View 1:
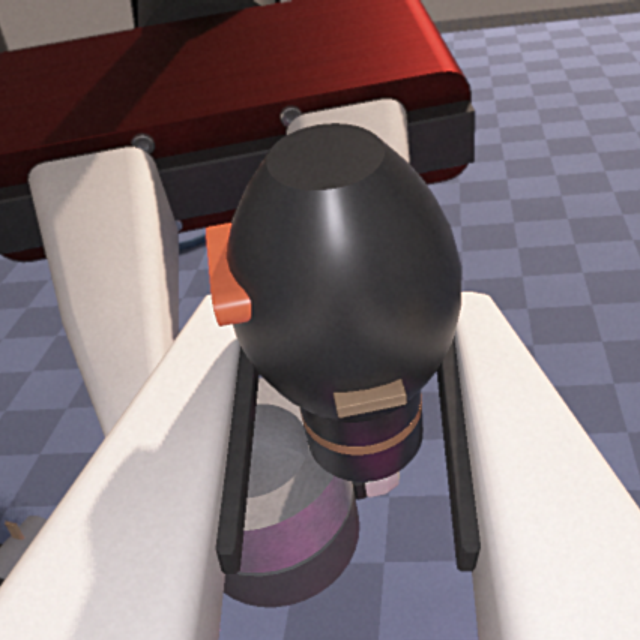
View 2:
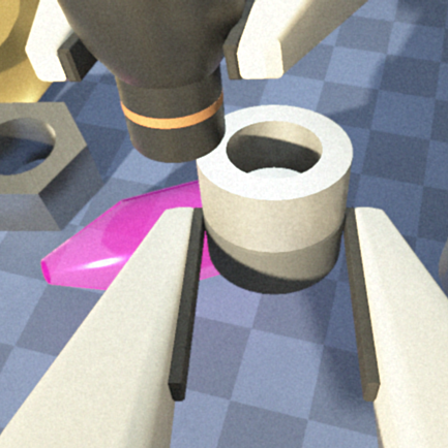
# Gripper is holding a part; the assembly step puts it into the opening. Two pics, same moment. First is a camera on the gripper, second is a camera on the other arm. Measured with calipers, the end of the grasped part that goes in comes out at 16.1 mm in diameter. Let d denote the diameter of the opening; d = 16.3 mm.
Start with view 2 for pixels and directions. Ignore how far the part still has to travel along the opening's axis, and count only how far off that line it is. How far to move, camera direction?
4.3 mm toward the camera.
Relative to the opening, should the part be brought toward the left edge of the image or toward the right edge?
It should be brought toward the right edge.
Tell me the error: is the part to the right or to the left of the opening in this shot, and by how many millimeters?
To the left, 15.8 millimeters
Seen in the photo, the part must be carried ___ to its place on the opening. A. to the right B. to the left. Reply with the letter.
A
